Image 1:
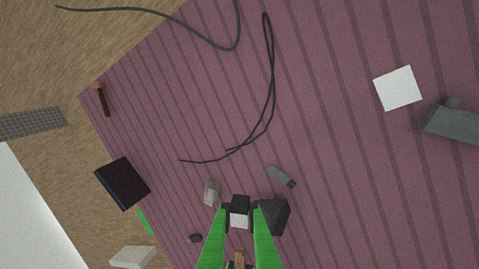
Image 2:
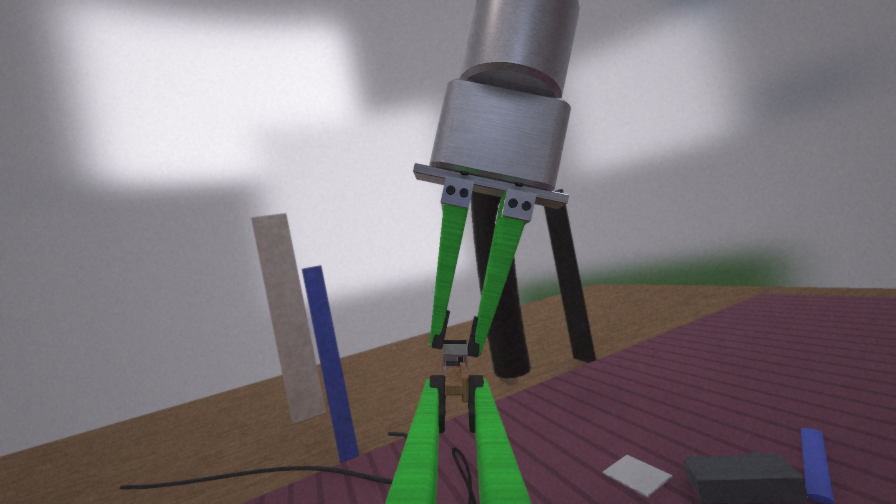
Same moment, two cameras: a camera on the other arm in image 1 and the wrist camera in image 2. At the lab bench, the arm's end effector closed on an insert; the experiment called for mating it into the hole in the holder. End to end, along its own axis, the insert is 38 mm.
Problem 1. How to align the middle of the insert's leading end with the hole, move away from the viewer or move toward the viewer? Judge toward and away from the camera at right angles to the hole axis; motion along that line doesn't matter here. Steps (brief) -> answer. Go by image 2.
Image 2: tip at (455, 372), hole at (455, 365)
Image 1: tip at (240, 251), hole at (240, 221)
Let g be the gap along the axis, d the offset away from image 2's camera, and s the offset to the right in image 2
s ≈ 0.4 mm
In image 2 it looks 3.0 mm out along the axis: 0.39 g + 0.92 d = 3.0
In image 1 it looks 24.6 mm out along the axis: 0.65 g - 0.74 d + 0.18 s = 24.6
Solving: g = 28.0 mm, d = -8.6 mm
Answer: away

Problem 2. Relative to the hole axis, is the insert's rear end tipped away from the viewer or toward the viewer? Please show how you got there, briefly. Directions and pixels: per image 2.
If it were straight, the insert would be seen about 24° from end-on
It's seen about 10° from end-on
Its rear end leans 24 - 10 = 14° toward the viewer, so its tip points away from the viewer
Answer: toward

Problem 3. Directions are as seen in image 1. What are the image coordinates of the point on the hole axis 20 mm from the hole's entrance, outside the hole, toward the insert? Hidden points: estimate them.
(241, 236)

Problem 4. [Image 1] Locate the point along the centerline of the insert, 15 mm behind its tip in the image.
(239, 265)

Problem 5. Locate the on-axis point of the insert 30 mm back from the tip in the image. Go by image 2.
(456, 385)

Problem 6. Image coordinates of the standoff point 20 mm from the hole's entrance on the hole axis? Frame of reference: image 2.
(455, 381)

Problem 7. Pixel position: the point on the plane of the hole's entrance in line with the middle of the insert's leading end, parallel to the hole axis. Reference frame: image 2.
(455, 351)

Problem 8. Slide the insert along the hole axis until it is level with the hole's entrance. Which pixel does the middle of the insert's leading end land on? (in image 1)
(239, 229)
